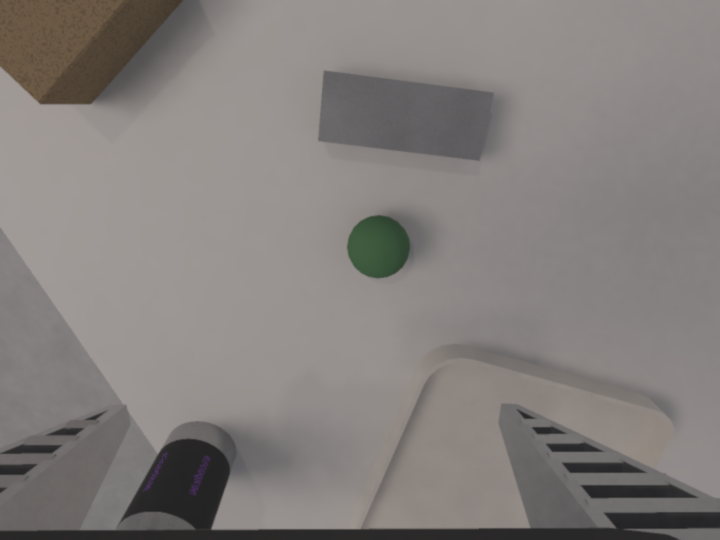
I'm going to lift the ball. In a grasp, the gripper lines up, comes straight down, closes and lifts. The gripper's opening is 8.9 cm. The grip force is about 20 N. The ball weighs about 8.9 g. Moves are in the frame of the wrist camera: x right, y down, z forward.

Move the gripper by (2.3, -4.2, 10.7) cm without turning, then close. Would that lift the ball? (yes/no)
yes

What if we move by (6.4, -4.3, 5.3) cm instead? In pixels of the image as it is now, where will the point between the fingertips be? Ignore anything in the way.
(506, 247)

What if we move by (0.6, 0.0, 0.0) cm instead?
(341, 413)

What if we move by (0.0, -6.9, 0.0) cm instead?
(314, 126)

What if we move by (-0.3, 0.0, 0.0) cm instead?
(302, 413)
